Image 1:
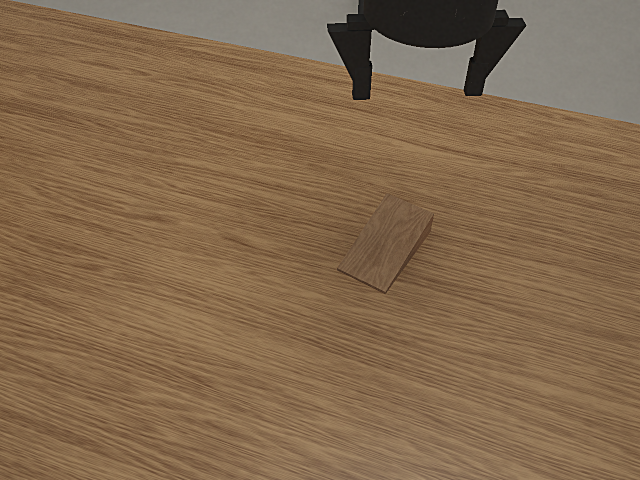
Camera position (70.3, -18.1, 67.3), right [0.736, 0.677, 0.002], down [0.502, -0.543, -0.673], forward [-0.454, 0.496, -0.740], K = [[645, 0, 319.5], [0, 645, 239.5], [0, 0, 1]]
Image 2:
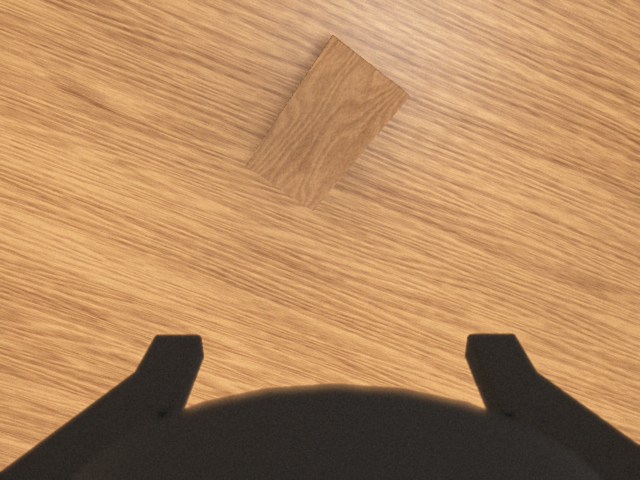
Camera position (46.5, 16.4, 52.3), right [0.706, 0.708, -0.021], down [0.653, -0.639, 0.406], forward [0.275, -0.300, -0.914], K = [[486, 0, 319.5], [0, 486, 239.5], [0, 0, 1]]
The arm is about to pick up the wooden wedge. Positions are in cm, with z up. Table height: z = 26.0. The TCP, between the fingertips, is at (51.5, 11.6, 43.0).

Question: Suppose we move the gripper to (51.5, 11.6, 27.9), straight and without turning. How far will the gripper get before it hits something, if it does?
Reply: All the way
